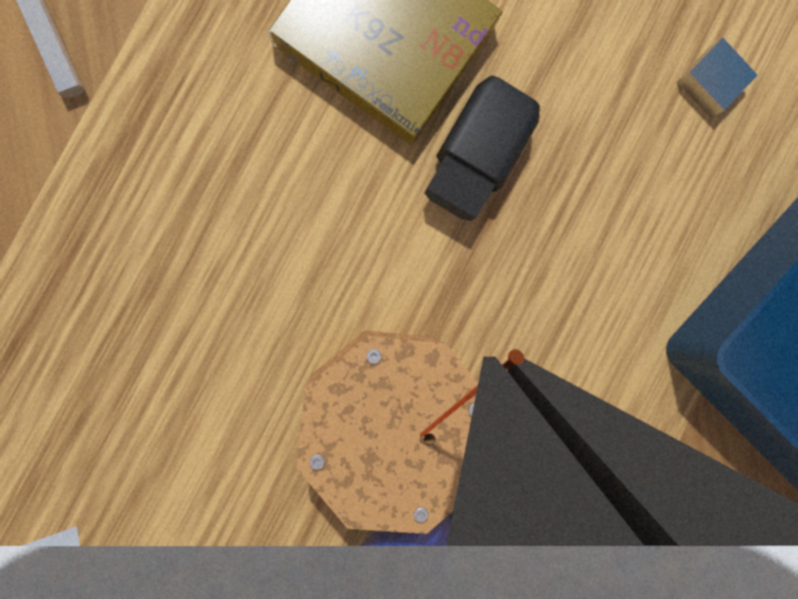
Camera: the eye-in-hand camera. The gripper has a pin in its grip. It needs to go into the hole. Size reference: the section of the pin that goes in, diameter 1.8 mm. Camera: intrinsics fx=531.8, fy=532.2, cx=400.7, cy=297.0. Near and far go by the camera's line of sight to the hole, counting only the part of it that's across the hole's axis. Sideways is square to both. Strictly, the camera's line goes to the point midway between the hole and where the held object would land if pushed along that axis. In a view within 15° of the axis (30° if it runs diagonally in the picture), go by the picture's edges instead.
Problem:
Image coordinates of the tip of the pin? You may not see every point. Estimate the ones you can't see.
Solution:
[419, 436]

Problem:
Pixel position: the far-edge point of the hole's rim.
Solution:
[432, 444]

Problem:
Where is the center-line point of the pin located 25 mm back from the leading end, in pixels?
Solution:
[442, 417]

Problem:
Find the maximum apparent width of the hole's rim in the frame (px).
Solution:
13

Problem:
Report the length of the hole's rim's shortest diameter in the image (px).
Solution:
12

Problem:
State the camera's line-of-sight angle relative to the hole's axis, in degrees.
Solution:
17

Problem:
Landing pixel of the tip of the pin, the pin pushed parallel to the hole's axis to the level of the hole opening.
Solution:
[419, 434]

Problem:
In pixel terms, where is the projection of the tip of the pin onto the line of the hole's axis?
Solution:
[430, 441]

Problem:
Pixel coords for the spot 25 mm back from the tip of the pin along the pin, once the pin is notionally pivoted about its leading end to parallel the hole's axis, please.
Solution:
[429, 456]

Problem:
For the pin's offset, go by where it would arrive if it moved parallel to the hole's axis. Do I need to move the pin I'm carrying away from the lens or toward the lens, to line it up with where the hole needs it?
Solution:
I need to move it away from the lens.

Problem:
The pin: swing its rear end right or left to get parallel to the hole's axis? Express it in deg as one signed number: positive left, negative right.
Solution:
23

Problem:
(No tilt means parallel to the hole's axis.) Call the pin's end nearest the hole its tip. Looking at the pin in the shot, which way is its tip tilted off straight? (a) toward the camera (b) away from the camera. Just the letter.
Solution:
b

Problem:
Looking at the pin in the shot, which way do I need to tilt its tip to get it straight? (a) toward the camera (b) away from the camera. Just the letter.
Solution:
a
